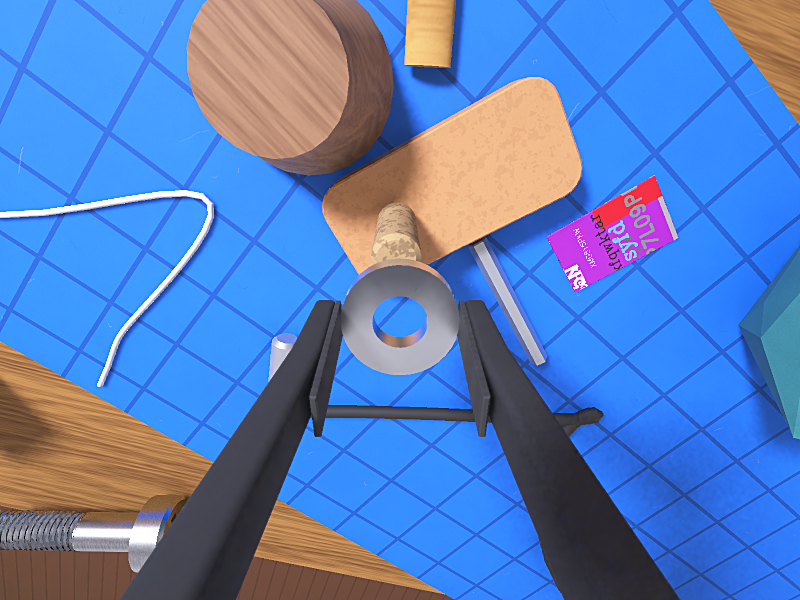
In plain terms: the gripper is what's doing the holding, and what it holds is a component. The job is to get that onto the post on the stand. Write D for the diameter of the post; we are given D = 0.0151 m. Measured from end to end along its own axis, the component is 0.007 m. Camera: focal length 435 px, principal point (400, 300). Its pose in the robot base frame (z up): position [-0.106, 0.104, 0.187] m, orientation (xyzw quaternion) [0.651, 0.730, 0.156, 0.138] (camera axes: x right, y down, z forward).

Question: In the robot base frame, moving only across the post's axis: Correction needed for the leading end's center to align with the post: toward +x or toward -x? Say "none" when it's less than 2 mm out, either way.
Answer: -x

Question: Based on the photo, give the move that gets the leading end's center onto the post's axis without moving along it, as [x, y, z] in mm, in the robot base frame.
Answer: [-14.3, -2.8, 0.0]

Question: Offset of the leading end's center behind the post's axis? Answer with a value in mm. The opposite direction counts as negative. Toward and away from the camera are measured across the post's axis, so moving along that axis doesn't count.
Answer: 14.5

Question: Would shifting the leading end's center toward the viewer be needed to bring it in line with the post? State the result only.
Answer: yes

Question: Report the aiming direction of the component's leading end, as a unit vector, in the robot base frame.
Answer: [0.07, 0.01, -1.00]

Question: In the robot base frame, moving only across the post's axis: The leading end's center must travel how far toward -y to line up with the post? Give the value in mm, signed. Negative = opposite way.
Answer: 2.8
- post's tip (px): (396, 259)
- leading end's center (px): (399, 312)
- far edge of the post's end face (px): (396, 278)
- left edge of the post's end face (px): (376, 259)
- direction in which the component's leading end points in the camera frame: [0.00, -0.34, 0.94]

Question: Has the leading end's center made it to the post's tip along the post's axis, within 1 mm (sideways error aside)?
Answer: no
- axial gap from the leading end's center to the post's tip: 6.5 mm
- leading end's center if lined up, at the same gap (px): (396, 266)
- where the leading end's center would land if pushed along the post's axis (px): (399, 303)
